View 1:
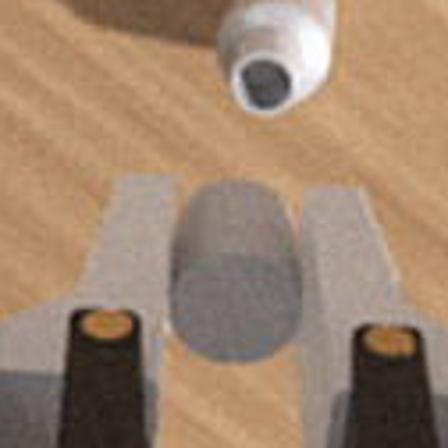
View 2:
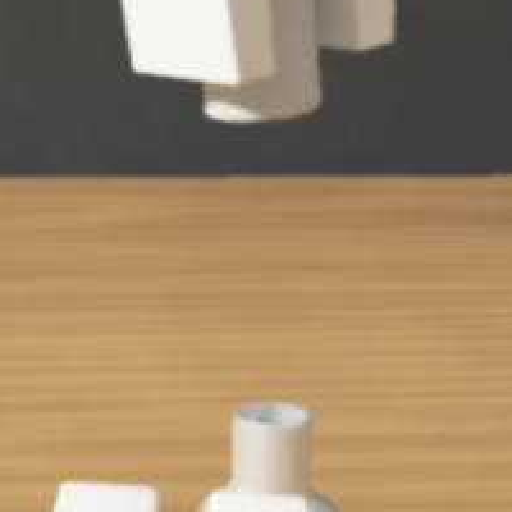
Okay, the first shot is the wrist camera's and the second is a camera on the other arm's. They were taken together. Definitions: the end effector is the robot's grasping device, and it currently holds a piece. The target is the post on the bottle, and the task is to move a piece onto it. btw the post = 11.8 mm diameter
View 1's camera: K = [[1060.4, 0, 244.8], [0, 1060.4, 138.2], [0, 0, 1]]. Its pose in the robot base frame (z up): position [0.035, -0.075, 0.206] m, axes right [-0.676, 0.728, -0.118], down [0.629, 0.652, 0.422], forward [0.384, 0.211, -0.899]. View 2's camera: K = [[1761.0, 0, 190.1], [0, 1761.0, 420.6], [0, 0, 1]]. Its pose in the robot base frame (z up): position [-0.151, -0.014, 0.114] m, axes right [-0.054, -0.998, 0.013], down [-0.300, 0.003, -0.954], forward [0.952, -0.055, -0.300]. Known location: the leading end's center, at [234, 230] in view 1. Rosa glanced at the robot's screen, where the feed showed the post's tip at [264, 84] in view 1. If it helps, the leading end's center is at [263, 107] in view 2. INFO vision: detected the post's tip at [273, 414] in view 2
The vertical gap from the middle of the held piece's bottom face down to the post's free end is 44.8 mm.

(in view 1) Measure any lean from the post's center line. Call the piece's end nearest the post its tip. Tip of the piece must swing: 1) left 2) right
2

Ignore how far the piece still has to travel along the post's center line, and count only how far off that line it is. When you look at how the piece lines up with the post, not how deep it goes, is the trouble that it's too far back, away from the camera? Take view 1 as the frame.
Yes

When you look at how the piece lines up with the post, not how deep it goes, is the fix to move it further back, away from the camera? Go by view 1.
No

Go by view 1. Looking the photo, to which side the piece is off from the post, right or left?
Right

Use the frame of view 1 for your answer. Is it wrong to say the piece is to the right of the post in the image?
No
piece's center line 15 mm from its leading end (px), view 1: [235, 292]
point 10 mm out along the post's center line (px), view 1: [257, 107]
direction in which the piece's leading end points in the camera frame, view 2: [0.09, 0.92, 0.38]
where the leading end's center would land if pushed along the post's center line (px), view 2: [255, 410]
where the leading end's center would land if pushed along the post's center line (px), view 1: [267, 100]

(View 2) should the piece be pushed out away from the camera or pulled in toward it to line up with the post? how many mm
pulled in toward the camera, 1.5 mm

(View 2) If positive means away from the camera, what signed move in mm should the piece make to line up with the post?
-1.5 mm
